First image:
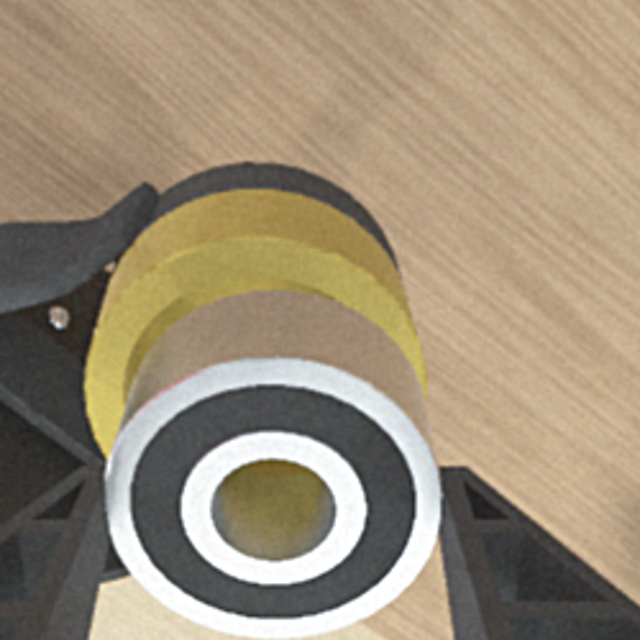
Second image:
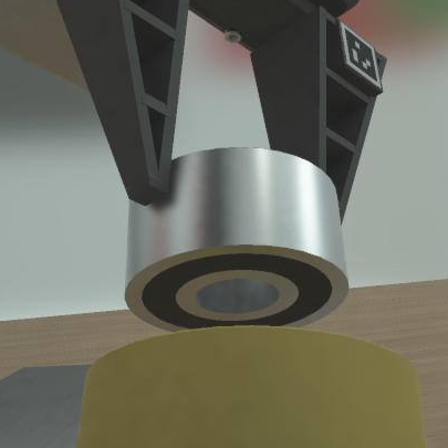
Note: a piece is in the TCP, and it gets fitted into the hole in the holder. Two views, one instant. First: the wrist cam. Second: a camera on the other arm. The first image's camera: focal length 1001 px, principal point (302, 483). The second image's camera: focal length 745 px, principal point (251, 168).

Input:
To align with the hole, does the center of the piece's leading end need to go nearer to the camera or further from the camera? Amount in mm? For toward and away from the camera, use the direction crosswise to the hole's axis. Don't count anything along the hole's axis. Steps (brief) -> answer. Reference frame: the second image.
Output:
The second image: leading end at (237, 297), hole at (251, 387)
The first image: leading end at (277, 430), hole at (257, 401)
Let g be the gap along the axis, d the offset away from the second image's camera, and s the offset to the right in the second image
s ≈ -2.7 mm
In the second image it looks 16.7 mm out along the axis: 0.95 g - 0.3 d = 16.7
In the first image it looks 2.8 mm across the axis (right is positive): 0.7 d + 0.72 s = 2.8
Solving: g = 19.7 mm, d = 6.8 mm
Final answer: Nearer, 6.8 mm

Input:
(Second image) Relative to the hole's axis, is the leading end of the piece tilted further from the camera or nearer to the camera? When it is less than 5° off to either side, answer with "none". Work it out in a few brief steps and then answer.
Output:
Leading end at (237, 297)
20 mm back along its center line: (233, 207)
If it were straight, that would be at (238, 207)
The difference has a component of 0.2 px nearer to the camera
At about 2.47 px/mm, that's 0.2 / 2.47 = 0.1 mm
Its tail end leans asin(0.1 / 20) = 0° that way
Final answer: none

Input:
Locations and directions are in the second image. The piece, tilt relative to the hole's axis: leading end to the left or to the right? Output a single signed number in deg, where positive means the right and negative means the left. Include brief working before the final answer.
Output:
Leading end at (237, 297)
20 mm back along its center line: (233, 207)
If it were straight, that would be at (238, 207)
The difference has a component of 4.8 px to the left
At about 4.81 px/mm, that's 4.8 / 4.81 = 1.0 mm
Its tail end leans asin(1.0 / 20) = 3° that way, so its leading end points to the right
Final answer: +3

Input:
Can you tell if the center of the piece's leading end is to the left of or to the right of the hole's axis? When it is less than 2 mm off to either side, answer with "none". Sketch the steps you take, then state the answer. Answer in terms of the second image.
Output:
Leading end at (237, 297), hole at (251, 387)
Gap along the axis ≈ 19.6 mm
Pushed straight in, it lands at (236, 399)
Its miss has a component of 15.7 px to the left
Scale that way ≈ 5.73 px/mm
Offset = 15.7 / 5.73 = 2.7 mm
Final answer: Left

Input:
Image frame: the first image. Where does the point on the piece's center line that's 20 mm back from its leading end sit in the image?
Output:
(273, 510)

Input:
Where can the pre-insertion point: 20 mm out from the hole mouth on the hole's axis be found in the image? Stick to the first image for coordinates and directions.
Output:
(257, 470)

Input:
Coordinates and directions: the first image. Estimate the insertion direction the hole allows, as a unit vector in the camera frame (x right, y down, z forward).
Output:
[-0.04, -0.58, 0.82]

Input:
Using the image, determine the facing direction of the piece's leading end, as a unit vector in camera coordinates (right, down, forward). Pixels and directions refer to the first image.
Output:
[0.00, -0.55, 0.84]

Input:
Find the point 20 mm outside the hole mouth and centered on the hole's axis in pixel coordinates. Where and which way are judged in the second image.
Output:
(251, 280)

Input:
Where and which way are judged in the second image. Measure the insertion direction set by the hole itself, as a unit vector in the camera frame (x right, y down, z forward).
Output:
[0.00, 0.83, -0.56]

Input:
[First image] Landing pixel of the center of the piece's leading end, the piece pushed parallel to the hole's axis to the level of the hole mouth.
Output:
(275, 365)
